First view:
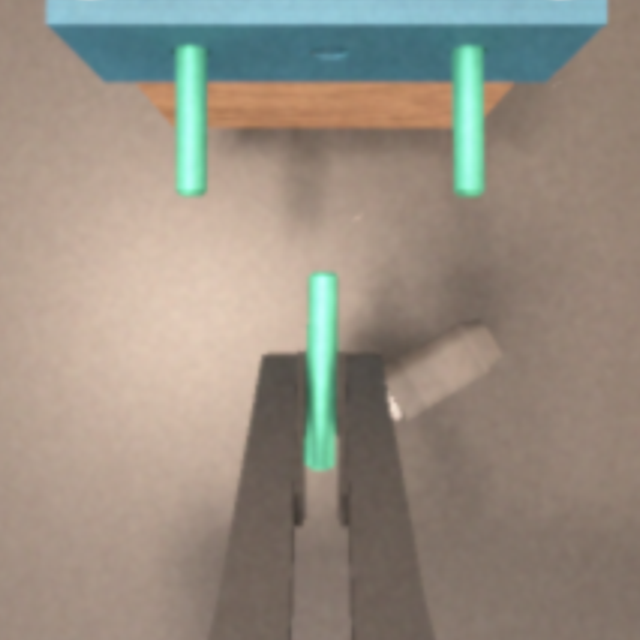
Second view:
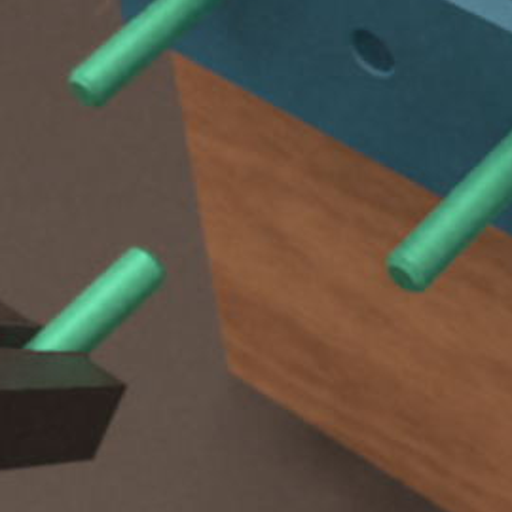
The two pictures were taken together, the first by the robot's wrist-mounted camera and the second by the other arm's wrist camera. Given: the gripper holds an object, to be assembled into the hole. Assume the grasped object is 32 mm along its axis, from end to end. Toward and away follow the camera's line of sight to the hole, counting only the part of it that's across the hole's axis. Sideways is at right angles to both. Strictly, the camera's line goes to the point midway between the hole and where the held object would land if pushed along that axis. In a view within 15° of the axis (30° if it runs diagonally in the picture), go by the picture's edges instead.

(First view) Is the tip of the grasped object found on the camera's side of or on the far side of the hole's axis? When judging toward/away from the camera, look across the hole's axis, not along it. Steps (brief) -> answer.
The first view: tip at (323, 271), hole at (330, 52)
The second view: tip at (151, 262), hole at (370, 53)
Let g be the gap along the axis, d the offset away from the first view's camera, and s the offset to the right in the first view
s ≈ -1.1 mm
In the first view it looks 34.9 mm out along the axis: 0.96 g + 0.29 d = 34.9
In the second view it looks 0.3 mm across the axis (down is positive): 0.56 d + 0.83 s = 0.3
Solving: g = 35.7 mm, d = 2.2 mm
Answer: far side
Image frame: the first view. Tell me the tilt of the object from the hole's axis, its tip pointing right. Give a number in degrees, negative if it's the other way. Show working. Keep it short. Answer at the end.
Tip at (323, 271)
30 mm back along its center line: (320, 453)
If it were straight, that would be at (323, 454)
The difference has a component of 3.4 px left
At about 6.06 px/mm, that's 3.4 / 6.06 = 0.6 mm
Its tail end leans asin(0.6 / 30) = 1° that way, so its tip points right
Answer: 1
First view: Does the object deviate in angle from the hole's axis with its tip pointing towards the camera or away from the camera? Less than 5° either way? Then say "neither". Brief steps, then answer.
If it were straight, the object would be seen about 88° from end-on
It's seen about 89° from end-on
Its tail end leans 89 - 88 = 1° away from the camera, so its tip points towards the camera
Answer: neither
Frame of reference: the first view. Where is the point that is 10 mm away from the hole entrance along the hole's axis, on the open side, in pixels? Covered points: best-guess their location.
(330, 113)
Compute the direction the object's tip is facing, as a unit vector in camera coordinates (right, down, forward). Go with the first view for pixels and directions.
[0.02, -1.00, 0.00]
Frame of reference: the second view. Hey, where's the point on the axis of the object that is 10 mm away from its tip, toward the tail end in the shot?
(85, 323)
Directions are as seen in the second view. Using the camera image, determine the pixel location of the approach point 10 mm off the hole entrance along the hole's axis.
(313, 106)
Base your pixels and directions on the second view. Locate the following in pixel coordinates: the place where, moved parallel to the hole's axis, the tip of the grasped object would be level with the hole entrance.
(364, 62)
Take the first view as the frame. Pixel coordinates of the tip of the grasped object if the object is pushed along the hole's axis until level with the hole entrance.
(323, 56)
